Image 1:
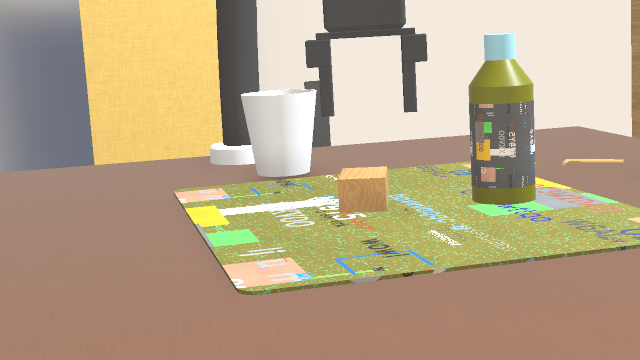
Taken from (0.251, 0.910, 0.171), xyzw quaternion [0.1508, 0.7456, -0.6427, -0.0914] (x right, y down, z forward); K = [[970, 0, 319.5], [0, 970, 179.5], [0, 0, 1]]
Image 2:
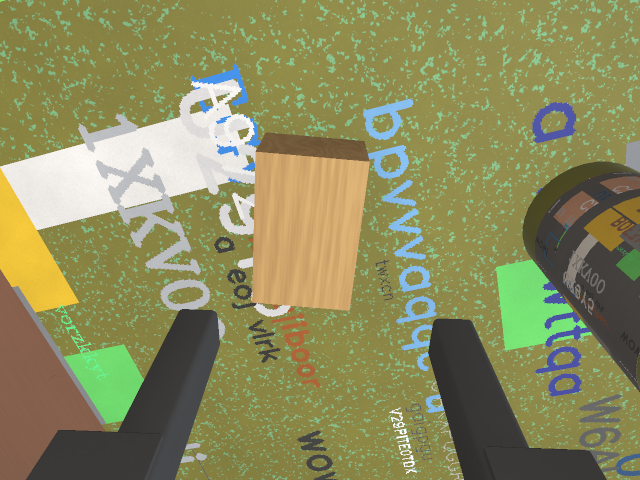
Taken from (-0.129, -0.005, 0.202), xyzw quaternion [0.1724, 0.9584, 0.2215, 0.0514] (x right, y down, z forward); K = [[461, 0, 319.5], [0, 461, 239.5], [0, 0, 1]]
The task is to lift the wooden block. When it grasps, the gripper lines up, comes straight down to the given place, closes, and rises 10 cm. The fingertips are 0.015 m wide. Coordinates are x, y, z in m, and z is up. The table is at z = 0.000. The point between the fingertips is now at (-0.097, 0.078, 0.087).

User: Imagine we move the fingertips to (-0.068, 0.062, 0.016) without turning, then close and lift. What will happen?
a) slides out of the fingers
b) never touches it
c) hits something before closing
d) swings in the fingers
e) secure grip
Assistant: c

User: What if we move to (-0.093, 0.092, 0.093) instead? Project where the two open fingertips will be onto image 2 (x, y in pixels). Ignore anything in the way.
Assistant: (224, 378) and (433, 386)

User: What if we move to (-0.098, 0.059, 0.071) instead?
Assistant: (207, 251) and (408, 258)

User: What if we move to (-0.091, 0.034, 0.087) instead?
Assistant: (129, 212) and (368, 221)

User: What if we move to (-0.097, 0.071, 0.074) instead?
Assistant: (219, 289) and (417, 296)
